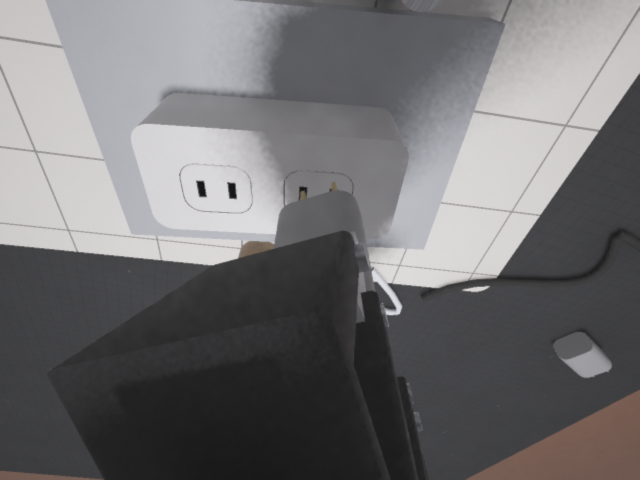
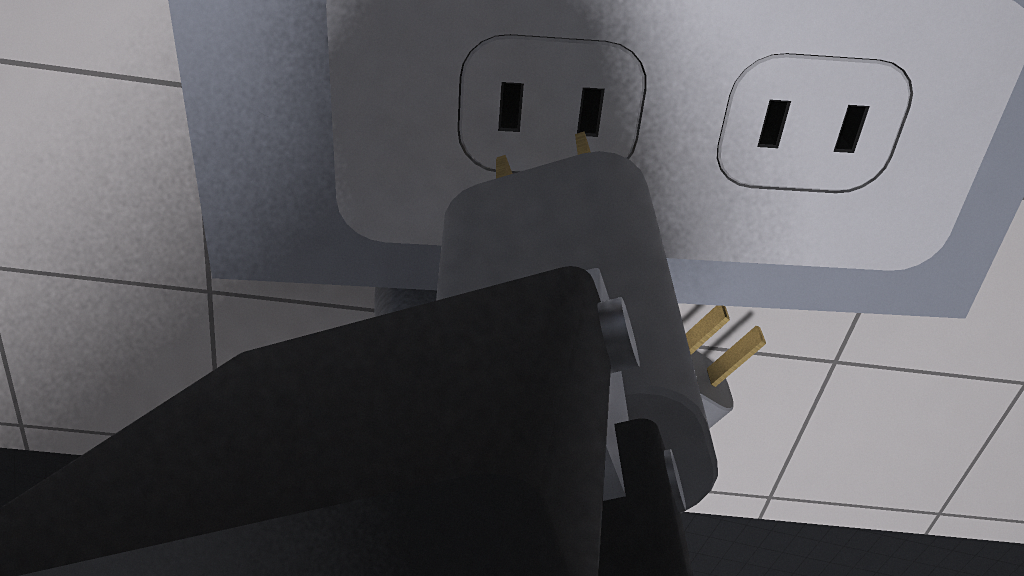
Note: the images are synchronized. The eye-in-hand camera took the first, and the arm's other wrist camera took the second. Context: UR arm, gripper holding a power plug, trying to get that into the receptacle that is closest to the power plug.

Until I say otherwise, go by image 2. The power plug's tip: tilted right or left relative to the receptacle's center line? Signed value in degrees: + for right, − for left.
0
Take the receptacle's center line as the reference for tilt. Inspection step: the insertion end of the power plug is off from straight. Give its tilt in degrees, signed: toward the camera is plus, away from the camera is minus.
2°
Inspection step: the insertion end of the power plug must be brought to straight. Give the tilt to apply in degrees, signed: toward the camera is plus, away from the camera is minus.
-2°
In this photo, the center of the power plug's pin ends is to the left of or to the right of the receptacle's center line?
left
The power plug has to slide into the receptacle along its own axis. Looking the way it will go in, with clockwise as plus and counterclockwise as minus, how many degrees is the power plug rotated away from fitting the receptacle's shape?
-22°
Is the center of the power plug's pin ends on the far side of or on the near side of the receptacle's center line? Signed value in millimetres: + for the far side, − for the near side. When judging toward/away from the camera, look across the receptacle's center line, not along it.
+5
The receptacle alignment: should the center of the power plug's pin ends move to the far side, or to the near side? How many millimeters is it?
near side, 5 mm
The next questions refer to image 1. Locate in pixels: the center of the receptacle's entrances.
[317, 196]
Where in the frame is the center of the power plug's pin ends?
[320, 192]
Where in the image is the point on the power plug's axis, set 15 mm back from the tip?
[320, 213]
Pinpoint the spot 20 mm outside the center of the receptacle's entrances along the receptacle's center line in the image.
[317, 224]
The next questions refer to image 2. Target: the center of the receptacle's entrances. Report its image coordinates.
[550, 110]
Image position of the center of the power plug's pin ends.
[545, 160]
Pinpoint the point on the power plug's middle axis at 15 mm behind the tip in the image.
[549, 212]
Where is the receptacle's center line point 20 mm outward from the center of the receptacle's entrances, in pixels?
[557, 169]
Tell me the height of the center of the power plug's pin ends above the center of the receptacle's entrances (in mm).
6 mm
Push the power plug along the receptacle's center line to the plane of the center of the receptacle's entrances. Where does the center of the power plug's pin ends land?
[544, 142]
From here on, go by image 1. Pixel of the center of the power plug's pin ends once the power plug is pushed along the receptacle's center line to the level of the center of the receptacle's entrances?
[320, 184]
